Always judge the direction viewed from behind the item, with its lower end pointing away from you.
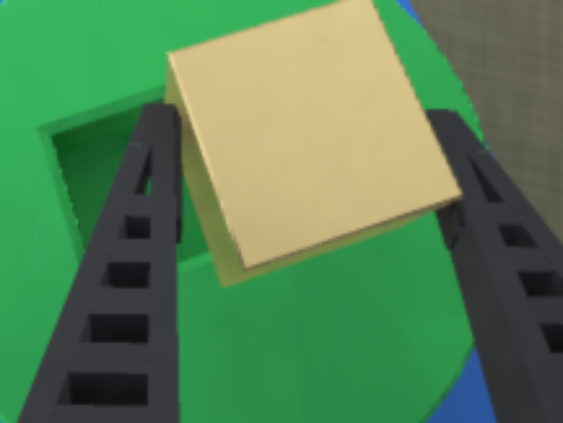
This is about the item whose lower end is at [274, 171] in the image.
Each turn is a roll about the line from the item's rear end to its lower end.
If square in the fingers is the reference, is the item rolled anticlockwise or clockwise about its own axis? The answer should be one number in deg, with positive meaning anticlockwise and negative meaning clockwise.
19
